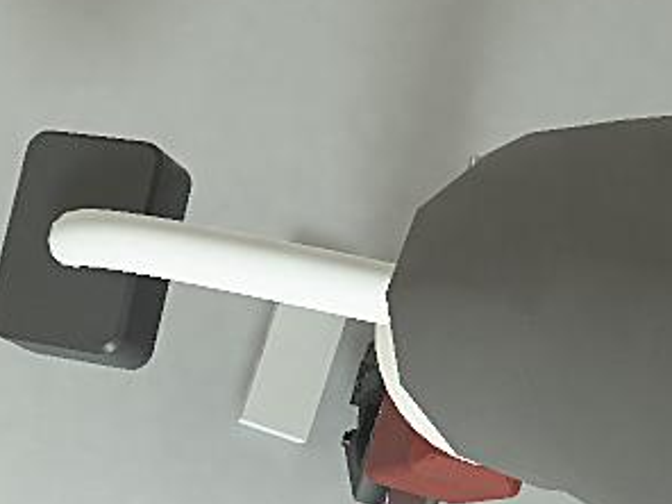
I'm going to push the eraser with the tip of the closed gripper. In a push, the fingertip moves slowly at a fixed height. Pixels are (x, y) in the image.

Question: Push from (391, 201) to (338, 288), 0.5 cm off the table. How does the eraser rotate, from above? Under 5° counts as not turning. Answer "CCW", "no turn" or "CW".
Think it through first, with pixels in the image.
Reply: In the image, it goes mostly down.
The center of mass is at (297, 351).
The push's line passes through the center of mass.
Pushing down, through the center of mass, slides it with almost no turn.
Answer: no turn
